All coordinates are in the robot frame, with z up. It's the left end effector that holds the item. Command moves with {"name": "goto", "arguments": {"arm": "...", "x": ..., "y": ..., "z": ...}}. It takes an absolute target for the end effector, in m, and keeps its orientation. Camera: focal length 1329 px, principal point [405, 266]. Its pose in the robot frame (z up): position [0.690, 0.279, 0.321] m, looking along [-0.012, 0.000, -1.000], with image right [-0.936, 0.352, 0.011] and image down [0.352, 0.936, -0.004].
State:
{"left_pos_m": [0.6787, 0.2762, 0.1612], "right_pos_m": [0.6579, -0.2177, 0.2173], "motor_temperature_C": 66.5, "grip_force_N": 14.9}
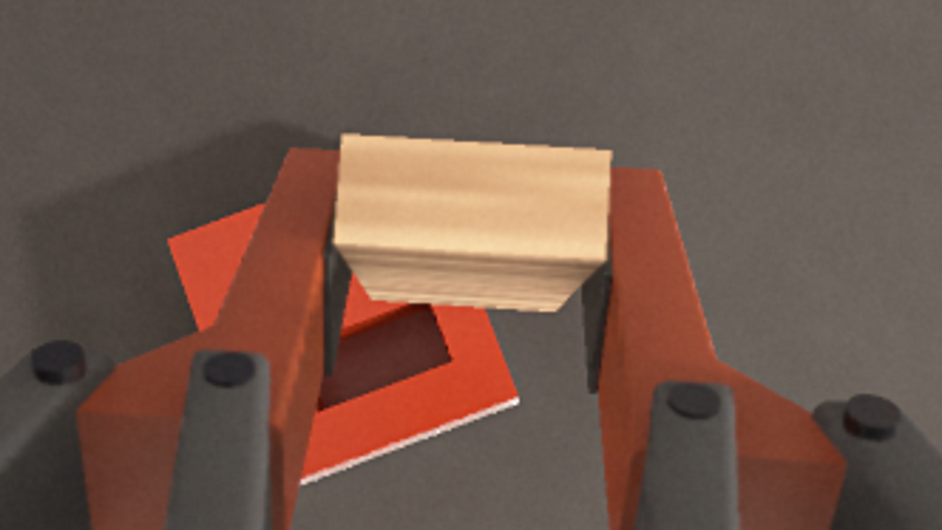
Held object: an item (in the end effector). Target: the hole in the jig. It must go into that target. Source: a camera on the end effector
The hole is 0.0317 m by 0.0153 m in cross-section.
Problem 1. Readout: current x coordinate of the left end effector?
0.6787

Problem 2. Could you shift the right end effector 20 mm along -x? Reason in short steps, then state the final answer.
Now at [0.6579, -0.2177, 0.2173]
Move by [-0.0200, 0.0000, 0.0000]
x: 0.6579 - 0.0200 = 0.6379
y: -0.2177 + 0.0000 = -0.2177
z: 0.2173 + 0.0000 = 0.2173
Final answer: {"name": "goto", "arguments": {"arm": "right", "x": 0.6379, "y": -0.2177, "z": 0.2173}}
